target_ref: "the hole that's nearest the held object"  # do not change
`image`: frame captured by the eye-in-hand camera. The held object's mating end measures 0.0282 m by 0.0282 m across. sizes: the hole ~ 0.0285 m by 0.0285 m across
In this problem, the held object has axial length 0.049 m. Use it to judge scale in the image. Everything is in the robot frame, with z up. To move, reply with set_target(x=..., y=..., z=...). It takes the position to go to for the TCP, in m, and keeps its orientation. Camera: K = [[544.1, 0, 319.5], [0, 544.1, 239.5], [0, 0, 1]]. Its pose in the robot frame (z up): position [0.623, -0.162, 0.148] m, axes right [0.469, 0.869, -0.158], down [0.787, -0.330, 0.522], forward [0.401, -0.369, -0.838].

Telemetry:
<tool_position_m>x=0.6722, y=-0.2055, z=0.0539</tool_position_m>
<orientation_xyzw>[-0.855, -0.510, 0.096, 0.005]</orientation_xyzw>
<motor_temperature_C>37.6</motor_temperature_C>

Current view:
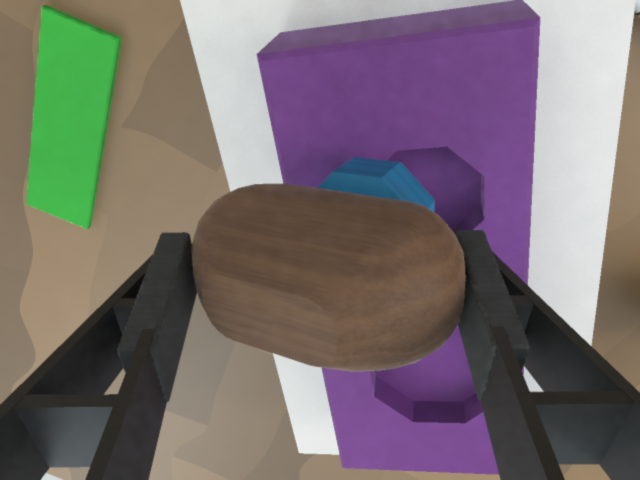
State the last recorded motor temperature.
37.6 C
